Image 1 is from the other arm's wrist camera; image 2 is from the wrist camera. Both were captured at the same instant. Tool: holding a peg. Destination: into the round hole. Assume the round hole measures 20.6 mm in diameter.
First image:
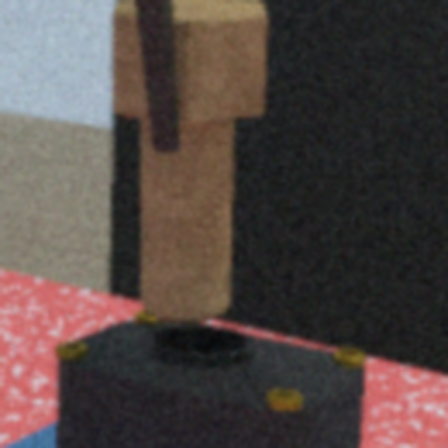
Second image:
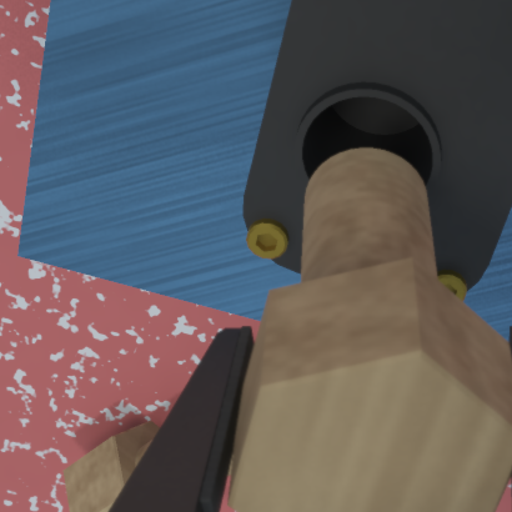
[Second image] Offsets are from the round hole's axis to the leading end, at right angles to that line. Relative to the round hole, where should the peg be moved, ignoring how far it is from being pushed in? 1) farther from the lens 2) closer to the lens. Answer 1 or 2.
2
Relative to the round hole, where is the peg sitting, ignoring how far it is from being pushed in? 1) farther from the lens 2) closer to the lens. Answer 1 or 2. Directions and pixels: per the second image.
1
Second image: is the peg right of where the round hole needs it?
yes
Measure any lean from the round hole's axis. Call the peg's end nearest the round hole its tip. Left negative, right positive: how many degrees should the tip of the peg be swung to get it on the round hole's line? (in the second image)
5.7°
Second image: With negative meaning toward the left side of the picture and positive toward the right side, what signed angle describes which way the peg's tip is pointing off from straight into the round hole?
-5.7°
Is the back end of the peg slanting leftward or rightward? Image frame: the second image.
It slants rightward.
